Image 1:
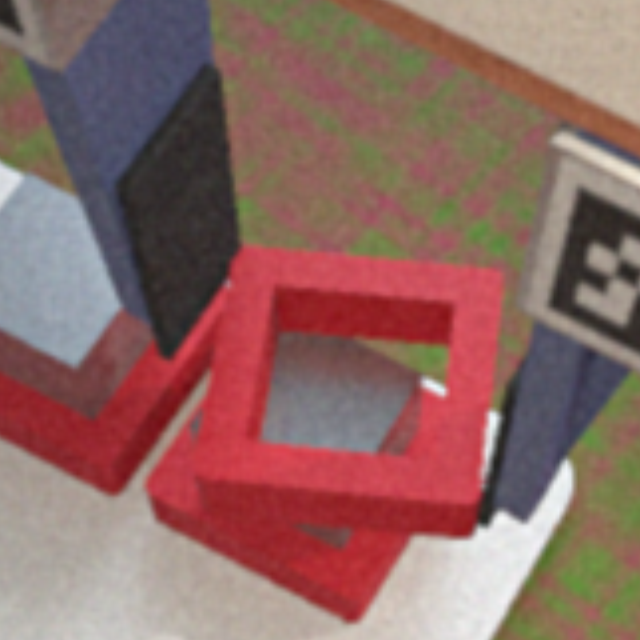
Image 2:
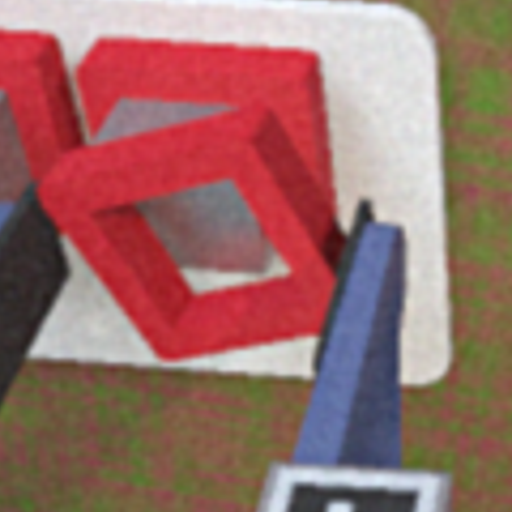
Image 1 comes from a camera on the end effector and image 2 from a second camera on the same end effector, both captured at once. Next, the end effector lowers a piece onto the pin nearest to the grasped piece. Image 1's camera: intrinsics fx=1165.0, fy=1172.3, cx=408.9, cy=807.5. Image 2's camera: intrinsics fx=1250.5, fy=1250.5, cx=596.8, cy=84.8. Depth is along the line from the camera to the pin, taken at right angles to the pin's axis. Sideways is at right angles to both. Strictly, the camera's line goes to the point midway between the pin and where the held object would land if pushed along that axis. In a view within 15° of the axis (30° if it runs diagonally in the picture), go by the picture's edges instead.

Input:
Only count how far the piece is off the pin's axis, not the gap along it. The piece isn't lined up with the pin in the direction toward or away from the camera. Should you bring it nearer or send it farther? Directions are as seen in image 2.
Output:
Farther
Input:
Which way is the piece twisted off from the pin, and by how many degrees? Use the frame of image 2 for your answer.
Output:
Counterclockwise, 22°
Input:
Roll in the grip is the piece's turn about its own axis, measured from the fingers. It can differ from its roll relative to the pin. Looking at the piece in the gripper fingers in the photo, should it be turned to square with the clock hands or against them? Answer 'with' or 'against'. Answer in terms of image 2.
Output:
with
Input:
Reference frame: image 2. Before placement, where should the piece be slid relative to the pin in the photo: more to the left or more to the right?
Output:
It should be slid more to the left.
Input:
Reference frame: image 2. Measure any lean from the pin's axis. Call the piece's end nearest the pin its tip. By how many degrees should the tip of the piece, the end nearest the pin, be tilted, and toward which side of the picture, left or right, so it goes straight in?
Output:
3° to the left
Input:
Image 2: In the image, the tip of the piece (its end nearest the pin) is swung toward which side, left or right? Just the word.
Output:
right
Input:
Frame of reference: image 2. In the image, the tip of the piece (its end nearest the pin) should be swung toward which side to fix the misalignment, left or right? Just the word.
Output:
left
